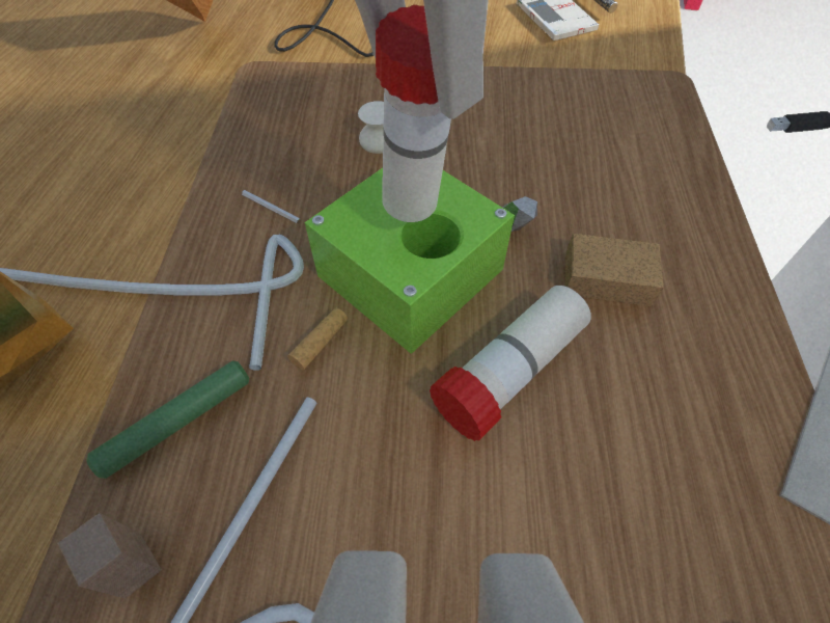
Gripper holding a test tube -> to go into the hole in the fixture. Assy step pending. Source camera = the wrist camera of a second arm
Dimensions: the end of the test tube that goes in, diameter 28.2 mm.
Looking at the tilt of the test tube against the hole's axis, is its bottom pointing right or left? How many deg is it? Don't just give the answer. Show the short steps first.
Bottom at [409, 200]
50 mm back along its center line: [416, 127]
If it were straight, that would be at [408, 116]
The difference has a component of 8.2 px right
At about 2.32 px/mm, that's 8.2 / 2.32 = 3.5 mm
Its upper end leans asin(3.5 / 50) = 4° that way, so its bottom points left
=> 4 degrees left

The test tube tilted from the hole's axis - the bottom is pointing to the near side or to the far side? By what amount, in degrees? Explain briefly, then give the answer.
Bottom at [409, 200]
50 mm back along its center line: [416, 127]
If it were straight, that would be at [408, 116]
The difference has a component of 9.1 px to the near side
At about 1.48 px/mm, that's 9.1 / 1.48 = 6.1 mm
Its upper end leans asin(6.1 / 50) = 7° that way, so its bottom points to the far side
=> 7 degrees to the far side

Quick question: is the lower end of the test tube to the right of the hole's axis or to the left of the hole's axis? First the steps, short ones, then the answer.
Bottom at [409, 200], hole at [430, 233]
Gap along the axis ≈ 21.0 mm
Pushed straight in, it lands at [410, 228]
Its miss has a component of 20.7 px left
Scale that way ≈ 1.85 px/mm
Offset = 20.7 / 1.85 = 11.2 mm
=> left

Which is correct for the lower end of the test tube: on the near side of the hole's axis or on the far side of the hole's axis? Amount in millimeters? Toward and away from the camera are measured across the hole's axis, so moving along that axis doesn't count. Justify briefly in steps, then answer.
Bottom at [409, 200], hole at [430, 233]
Gap along the axis ≈ 21.0 mm
Pushed straight in, it lands at [410, 228]
Its miss has a component of 4.4 px to the far side
Scale that way ≈ 1.39 px/mm
Offset = 4.4 / 1.39 = 3.2 mm
=> 3.2 mm to the far side
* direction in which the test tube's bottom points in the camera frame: [-0.06, 0.45, 0.89]
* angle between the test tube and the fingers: 14 degrees
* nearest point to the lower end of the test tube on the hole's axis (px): [431, 205]
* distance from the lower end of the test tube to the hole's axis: 11.6 mm
